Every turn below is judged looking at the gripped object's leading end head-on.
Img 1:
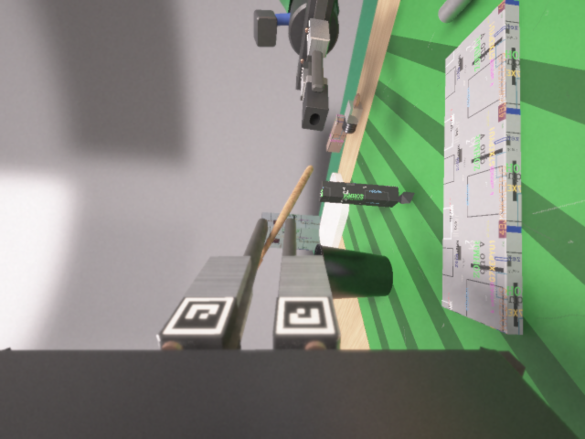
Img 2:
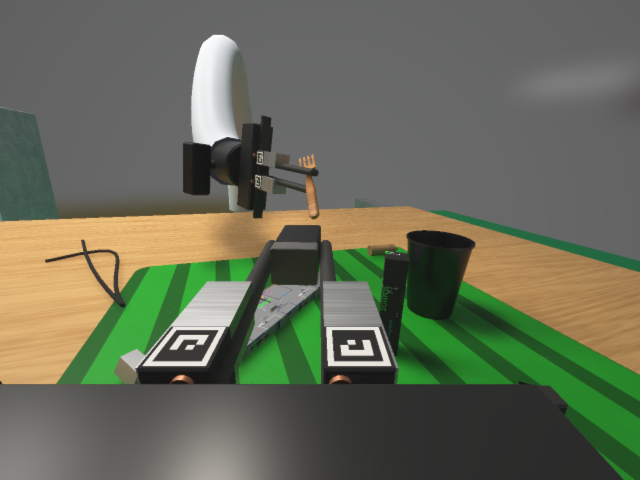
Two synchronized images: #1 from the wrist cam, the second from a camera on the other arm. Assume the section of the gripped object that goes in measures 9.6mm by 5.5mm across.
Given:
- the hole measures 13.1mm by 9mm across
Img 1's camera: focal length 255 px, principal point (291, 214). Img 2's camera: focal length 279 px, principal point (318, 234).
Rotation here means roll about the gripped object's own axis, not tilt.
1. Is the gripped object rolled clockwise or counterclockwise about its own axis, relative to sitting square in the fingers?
counterclockwise
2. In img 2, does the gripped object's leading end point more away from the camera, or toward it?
toward
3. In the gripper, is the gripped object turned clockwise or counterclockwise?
counterclockwise
